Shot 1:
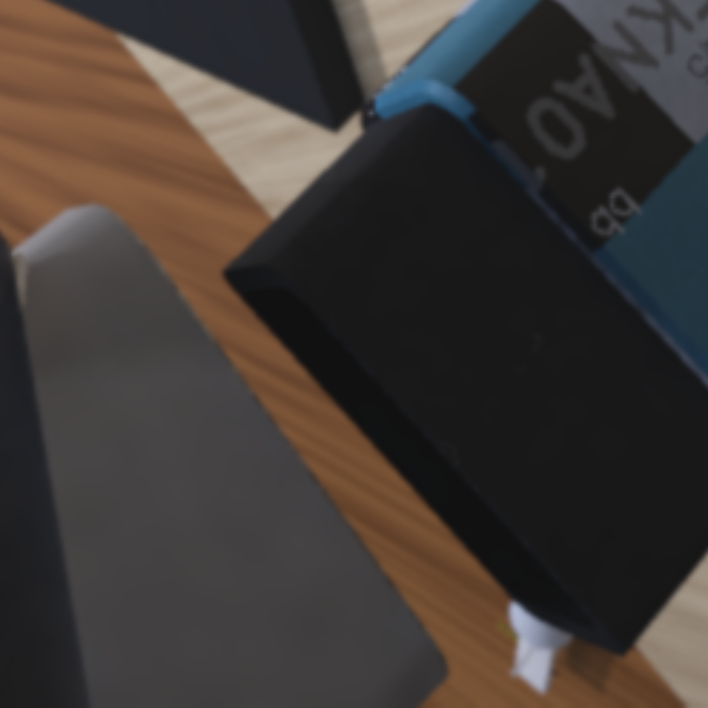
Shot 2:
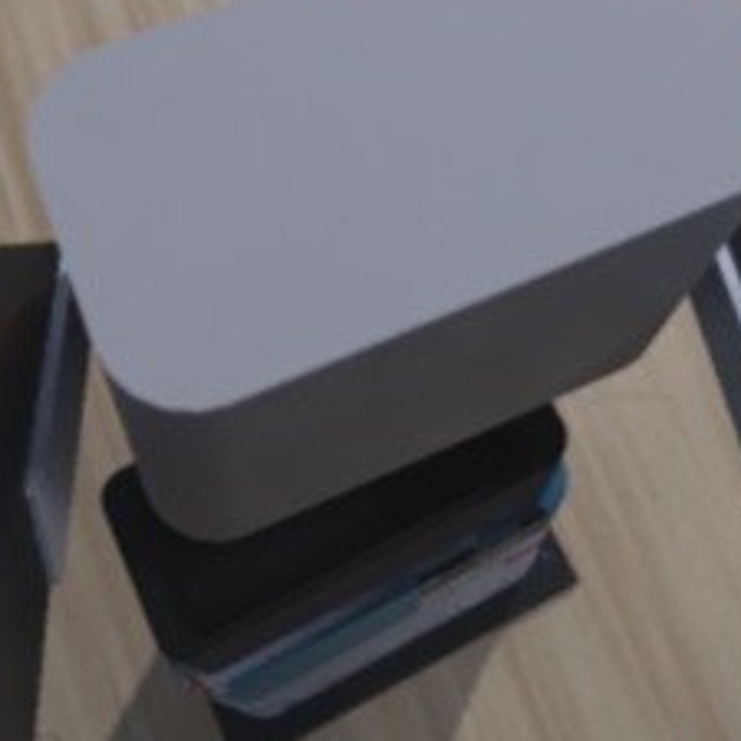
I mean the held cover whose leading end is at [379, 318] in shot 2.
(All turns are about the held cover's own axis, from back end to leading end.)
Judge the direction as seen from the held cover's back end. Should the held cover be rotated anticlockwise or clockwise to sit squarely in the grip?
clockwise
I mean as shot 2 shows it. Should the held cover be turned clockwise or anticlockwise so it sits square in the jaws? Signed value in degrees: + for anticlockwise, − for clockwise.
-19
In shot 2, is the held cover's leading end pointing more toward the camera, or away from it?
away
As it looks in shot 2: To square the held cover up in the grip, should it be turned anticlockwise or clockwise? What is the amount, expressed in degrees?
clockwise, 19 degrees
